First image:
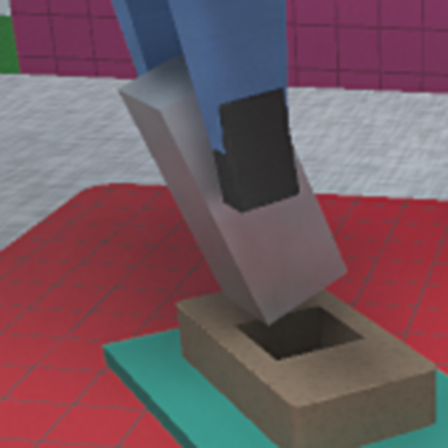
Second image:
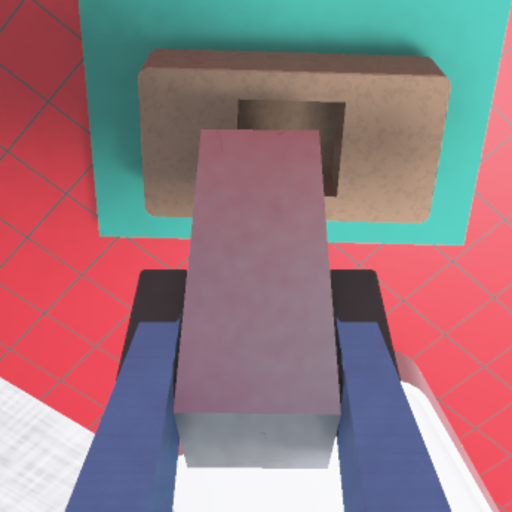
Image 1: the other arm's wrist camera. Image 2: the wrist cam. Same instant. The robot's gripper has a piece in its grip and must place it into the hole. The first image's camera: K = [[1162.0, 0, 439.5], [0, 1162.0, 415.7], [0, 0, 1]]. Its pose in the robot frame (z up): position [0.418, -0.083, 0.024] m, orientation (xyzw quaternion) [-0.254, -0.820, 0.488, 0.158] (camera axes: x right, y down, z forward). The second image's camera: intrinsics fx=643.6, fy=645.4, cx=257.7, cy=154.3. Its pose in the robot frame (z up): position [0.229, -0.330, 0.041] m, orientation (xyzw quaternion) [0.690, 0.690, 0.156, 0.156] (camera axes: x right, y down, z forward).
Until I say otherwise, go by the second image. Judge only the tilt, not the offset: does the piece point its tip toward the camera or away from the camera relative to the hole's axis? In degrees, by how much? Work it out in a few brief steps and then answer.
Tip at (260, 169)
50 mm back along its center line: (257, 391)
If it were straight, that would be at (260, 318)
The difference has a component of 88.7 px away from the camera
At about 4.83 px/mm, that's 88.7 / 4.83 = 18.4 mm
Its tail end leans asin(18.4 / 50) = 22° that way, so its tip points toward the camera
Answer: Toward, 22 degrees
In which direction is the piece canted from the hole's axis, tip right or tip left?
Right
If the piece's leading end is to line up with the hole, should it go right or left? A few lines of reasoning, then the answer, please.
Tip at (260, 169), hole at (289, 149)
Gap along the axis ≈ 10.7 mm
Pushed straight in, it lands at (259, 148)
Its miss has a component of 29.3 px left
Scale that way ≈ 4.24 px/mm
Offset = 29.3 / 4.24 = 6.9 mm
Answer: Right
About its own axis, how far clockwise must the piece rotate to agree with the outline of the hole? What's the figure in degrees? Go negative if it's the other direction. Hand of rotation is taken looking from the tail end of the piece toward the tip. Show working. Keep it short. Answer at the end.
Across its tip, its midline runs from (204, 168) to (315, 169)
Matched to the hole, that would run from (204, 167) to (315, 170)
So it's rolled about 2° counterclockwise
Answer: 2
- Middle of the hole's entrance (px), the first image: (299, 331)
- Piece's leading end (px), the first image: (284, 283)
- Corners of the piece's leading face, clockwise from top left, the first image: (223, 294), (300, 244), (347, 271), (267, 325)
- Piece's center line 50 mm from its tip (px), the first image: (200, 106)
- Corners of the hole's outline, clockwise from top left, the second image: (238, 99), (345, 102), (337, 196), (236, 194)
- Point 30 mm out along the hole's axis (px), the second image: (296, 215)
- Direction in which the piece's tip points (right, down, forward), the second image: [0.01, -0.73, 0.68]
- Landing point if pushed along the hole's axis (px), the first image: (286, 322)
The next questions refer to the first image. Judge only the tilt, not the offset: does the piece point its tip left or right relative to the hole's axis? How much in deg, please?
Right, 19 degrees
